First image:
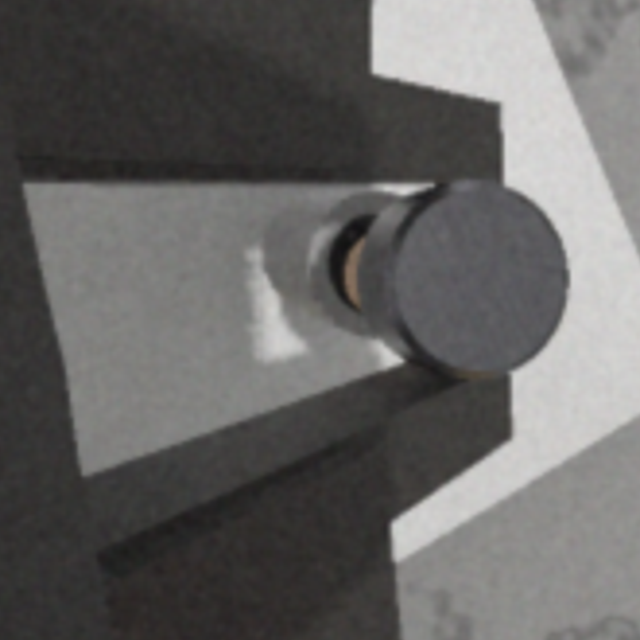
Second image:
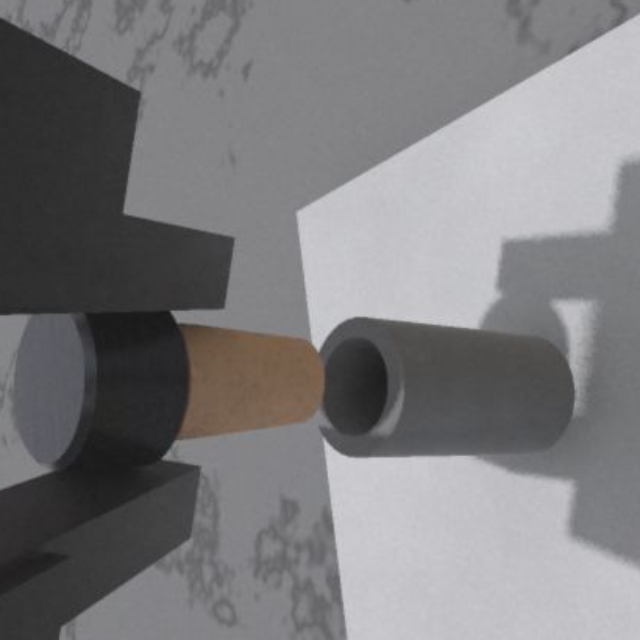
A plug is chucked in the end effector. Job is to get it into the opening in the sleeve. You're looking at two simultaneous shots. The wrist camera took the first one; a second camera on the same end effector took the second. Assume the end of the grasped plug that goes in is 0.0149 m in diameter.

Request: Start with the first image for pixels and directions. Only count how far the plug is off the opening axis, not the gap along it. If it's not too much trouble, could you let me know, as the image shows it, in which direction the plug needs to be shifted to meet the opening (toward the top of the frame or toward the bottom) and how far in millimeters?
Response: Toward the top of the frame, 1 mm
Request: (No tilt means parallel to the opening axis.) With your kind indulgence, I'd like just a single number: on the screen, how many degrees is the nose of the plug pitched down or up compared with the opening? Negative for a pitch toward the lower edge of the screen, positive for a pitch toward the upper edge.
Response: -2°
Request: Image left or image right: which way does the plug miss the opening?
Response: Image left
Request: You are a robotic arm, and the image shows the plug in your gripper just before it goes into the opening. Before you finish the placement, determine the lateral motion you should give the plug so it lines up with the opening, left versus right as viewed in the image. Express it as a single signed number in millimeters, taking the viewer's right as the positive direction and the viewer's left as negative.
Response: +2 mm
